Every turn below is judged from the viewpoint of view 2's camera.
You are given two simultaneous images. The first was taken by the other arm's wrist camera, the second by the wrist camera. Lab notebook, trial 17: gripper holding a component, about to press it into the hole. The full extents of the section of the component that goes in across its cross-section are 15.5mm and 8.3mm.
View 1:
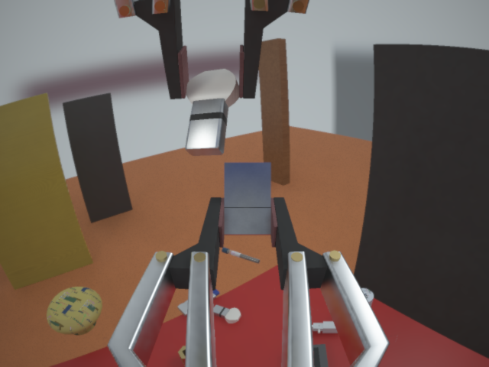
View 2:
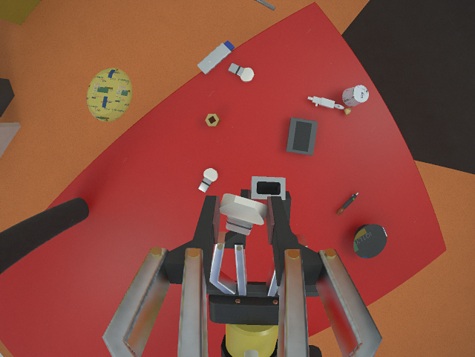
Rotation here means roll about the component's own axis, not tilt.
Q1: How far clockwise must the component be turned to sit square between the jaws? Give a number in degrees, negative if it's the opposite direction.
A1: -16
